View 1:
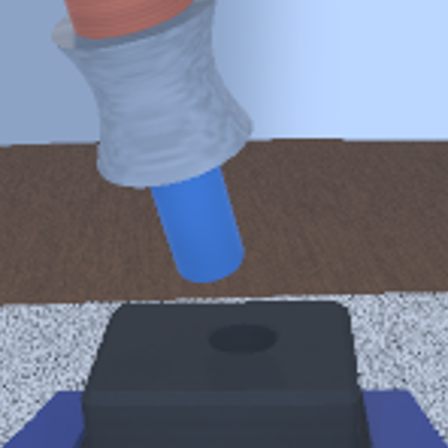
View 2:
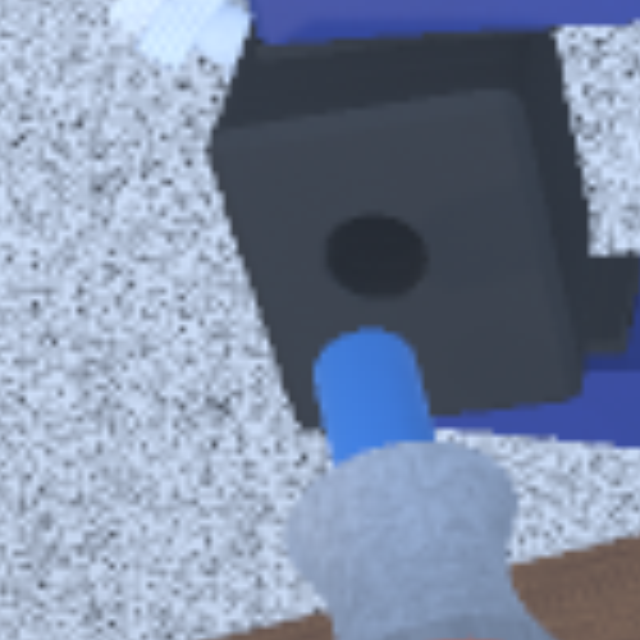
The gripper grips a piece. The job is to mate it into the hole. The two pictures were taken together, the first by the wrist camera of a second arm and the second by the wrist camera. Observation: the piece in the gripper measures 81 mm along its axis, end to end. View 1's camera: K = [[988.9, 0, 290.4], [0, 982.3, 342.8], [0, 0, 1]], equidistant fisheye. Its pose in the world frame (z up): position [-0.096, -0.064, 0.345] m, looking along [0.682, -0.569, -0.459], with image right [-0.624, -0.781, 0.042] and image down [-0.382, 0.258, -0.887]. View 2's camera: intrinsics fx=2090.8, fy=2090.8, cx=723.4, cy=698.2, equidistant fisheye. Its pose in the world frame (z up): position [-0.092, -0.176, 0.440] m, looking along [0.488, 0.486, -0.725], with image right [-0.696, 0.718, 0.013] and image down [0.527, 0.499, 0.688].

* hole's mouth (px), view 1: [243, 336]
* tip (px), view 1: [211, 262]
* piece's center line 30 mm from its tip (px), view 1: [144, 46]
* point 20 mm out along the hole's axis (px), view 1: [238, 187]
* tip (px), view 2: [363, 365]
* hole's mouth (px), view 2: [376, 259]
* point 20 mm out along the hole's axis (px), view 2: [347, 404]
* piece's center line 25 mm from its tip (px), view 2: [420, 596]
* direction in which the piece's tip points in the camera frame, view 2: [-0.28, -0.79, 0.54]
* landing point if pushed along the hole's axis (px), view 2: [376, 295]
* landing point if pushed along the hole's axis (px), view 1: [214, 334]
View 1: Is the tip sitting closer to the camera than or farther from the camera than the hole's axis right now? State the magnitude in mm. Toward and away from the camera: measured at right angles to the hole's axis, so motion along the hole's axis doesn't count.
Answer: farther, 1.1 mm
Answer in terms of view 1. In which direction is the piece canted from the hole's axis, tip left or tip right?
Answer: right
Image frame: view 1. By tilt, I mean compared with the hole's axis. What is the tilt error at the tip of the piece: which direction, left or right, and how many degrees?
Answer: Right, 12°
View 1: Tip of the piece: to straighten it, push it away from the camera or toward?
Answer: Toward
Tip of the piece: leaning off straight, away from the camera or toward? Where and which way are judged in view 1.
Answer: Away
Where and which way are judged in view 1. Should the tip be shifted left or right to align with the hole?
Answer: right
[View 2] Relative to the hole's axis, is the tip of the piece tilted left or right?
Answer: left
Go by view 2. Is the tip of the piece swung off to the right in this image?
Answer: No.
